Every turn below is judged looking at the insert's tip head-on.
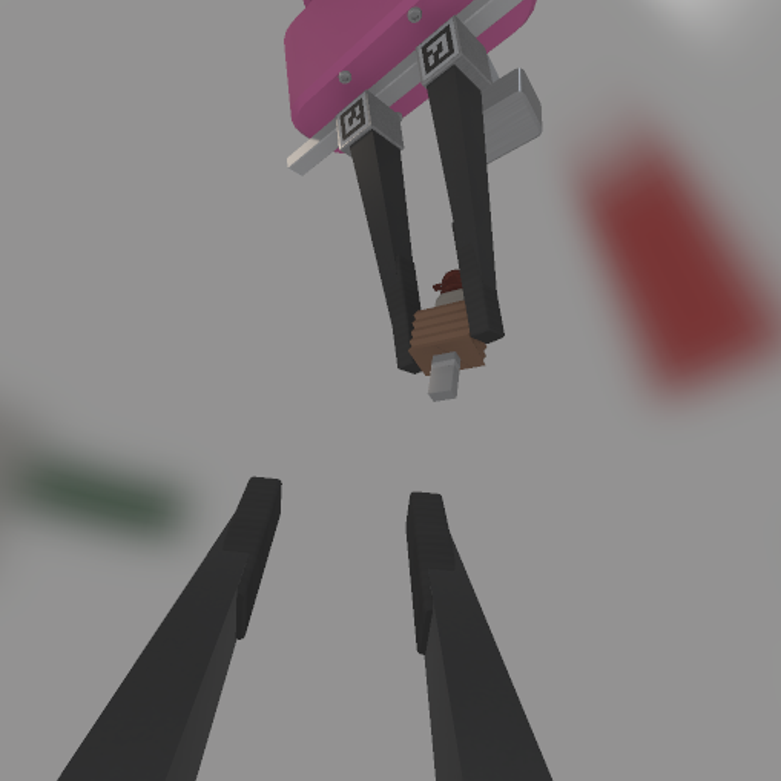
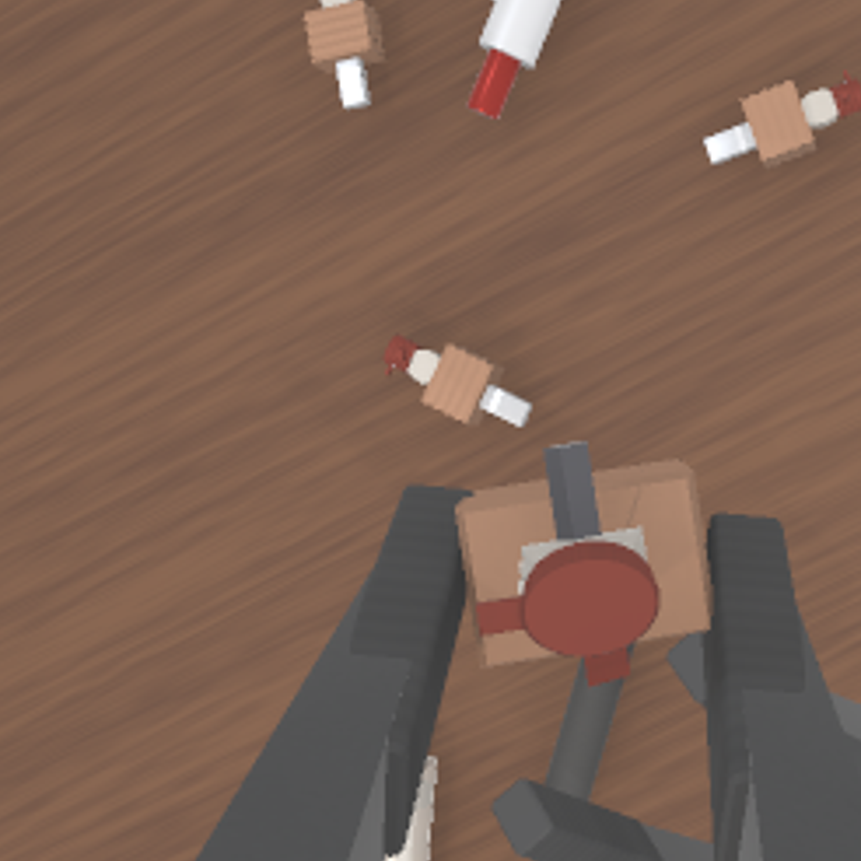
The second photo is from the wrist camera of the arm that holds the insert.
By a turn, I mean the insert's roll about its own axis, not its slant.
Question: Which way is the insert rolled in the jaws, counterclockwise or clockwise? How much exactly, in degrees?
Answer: Clockwise, 14°
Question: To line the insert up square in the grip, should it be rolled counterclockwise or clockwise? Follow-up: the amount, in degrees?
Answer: Counterclockwise, 14°
